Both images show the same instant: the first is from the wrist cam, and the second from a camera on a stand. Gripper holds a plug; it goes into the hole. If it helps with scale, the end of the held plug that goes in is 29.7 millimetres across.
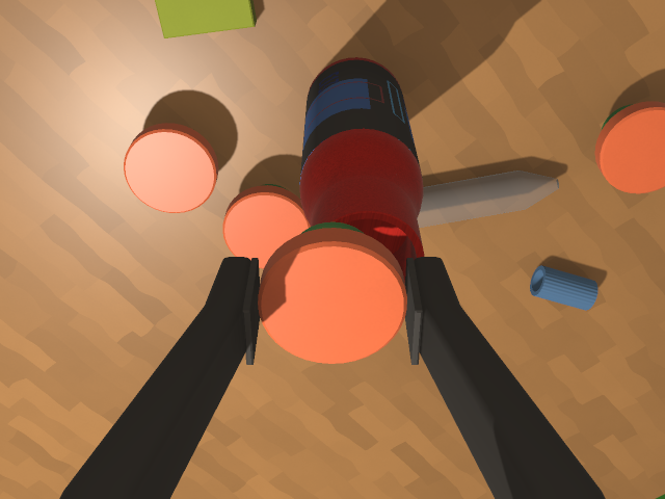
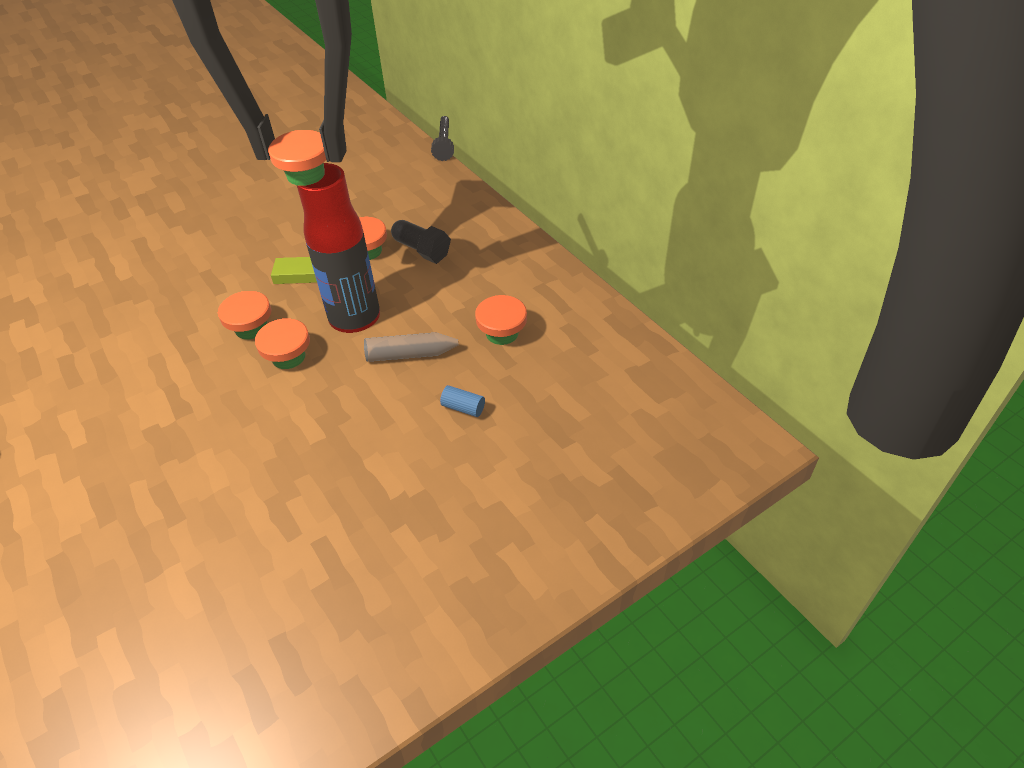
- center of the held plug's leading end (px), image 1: [332, 260]
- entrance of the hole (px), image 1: [366, 262]
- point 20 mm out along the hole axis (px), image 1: [369, 299]
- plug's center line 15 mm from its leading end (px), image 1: [332, 288]
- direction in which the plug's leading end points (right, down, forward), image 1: [0.00, -0.52, 0.86]
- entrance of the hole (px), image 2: [319, 176]
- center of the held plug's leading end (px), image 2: [305, 174]
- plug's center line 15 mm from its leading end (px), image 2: [301, 156]
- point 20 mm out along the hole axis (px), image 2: [313, 151]
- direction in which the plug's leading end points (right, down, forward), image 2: [0.03, 0.67, 0.74]
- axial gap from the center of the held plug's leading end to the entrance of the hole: 0.2 mm
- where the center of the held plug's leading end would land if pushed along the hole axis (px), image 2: [305, 175]
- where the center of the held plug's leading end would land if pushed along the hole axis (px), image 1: [332, 260]
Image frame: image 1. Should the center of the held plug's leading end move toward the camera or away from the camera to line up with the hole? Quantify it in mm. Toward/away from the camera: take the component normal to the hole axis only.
1.2 mm away
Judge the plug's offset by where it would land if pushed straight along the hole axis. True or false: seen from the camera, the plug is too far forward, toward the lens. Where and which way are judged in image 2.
False
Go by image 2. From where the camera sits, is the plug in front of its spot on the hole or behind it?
behind
